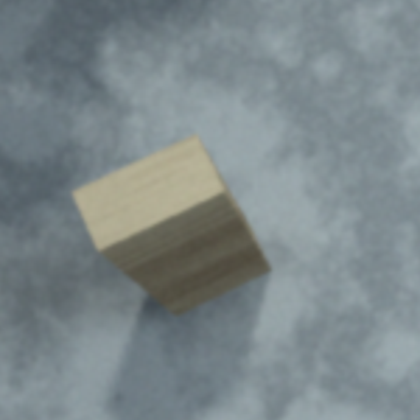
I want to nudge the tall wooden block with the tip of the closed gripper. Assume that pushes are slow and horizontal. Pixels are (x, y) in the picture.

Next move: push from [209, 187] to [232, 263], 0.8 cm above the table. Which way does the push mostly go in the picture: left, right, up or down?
down

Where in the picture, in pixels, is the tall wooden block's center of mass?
[185, 236]

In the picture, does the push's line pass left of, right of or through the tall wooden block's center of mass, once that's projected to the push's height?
Right of it

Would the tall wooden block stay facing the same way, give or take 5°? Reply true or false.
false
